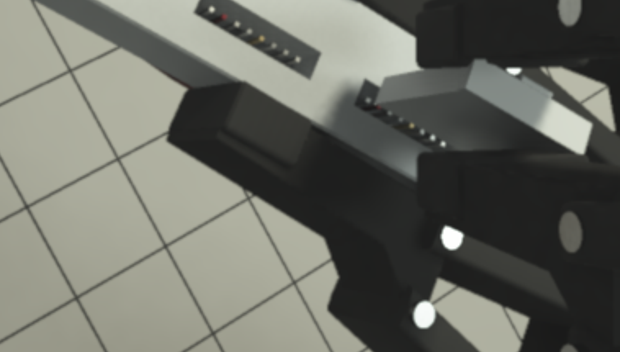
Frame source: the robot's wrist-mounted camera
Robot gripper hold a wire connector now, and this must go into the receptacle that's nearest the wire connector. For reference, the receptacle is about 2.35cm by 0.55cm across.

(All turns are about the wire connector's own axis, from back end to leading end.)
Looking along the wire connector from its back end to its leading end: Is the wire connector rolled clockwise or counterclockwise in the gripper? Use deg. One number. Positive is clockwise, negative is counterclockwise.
26
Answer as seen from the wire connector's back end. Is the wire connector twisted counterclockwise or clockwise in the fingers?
clockwise
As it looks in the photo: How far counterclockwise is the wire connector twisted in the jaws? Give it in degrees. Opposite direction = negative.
-26
